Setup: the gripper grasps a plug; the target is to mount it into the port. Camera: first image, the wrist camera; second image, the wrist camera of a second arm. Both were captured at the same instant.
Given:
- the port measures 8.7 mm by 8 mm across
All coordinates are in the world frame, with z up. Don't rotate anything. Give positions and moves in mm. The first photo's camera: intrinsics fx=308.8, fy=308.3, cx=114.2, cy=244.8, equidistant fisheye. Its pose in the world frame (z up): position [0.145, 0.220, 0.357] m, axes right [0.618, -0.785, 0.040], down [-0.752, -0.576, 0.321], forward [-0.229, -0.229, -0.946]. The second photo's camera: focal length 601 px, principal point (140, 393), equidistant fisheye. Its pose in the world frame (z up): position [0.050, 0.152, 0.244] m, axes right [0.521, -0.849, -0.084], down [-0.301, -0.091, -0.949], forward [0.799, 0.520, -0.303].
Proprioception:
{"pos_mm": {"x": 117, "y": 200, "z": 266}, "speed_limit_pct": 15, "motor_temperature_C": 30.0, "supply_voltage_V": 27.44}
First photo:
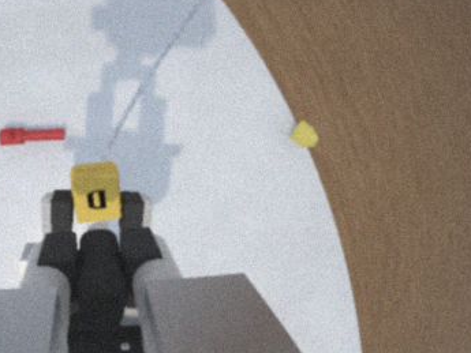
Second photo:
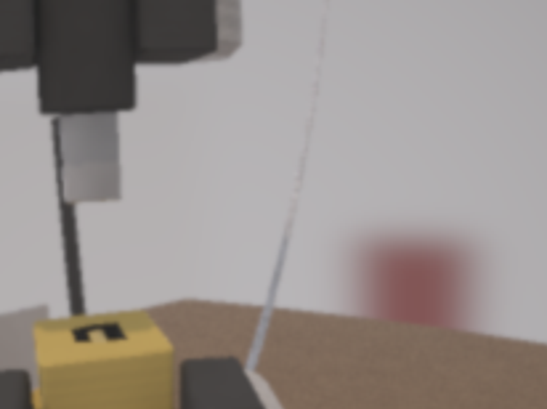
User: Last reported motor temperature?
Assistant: 30.0 C
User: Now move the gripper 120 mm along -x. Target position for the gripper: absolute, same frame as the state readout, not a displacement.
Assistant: {"x": -3, "y": 200, "z": 266}
